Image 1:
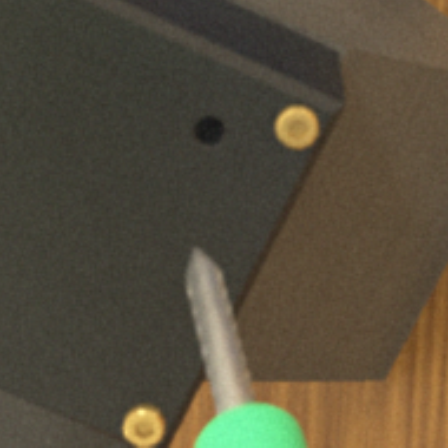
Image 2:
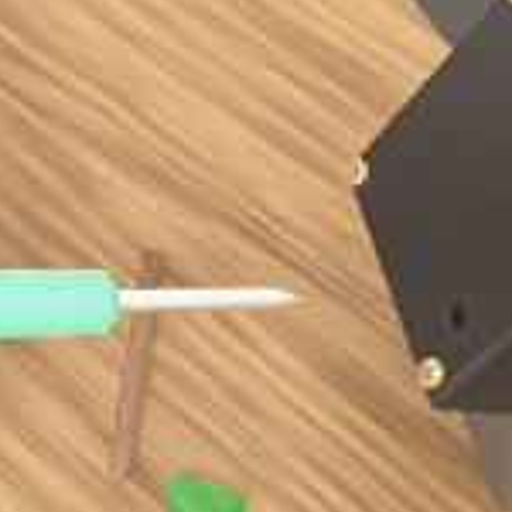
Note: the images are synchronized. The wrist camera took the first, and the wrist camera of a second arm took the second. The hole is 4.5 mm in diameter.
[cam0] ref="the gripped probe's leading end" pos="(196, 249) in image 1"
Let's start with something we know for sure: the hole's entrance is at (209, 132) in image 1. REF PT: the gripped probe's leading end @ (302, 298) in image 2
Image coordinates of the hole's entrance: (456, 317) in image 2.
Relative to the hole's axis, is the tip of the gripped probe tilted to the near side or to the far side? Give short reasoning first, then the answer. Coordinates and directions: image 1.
Tip at (196, 249)
30 mm back along its center line: (235, 400)
If it were straight, that would be at (180, 380)
The difference has a component of 18.6 px to the far side
At about 8.98 px/mm, that's 18.6 / 8.98 = 2.1 mm
Its back end leans asin(2.1 / 30) = 4° that way, so its tip points to the near side
=> near side

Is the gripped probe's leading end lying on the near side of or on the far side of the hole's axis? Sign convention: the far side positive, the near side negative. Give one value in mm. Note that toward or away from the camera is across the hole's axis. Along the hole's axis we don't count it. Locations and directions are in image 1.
-0.1

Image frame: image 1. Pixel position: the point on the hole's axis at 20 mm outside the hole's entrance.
(203, 186)

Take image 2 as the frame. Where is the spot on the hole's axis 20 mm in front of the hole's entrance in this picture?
(381, 307)

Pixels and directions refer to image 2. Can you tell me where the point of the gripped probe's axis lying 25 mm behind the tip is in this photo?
(175, 300)

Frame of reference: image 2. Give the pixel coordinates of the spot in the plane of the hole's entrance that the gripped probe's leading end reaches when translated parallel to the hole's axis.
(456, 317)

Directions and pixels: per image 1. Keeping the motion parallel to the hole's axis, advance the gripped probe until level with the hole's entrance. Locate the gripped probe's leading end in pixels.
(210, 131)

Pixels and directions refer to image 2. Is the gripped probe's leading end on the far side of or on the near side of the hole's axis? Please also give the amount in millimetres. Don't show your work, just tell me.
0.1 mm to the near side

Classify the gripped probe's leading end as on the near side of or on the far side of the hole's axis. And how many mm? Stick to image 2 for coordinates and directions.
0.1 mm to the near side
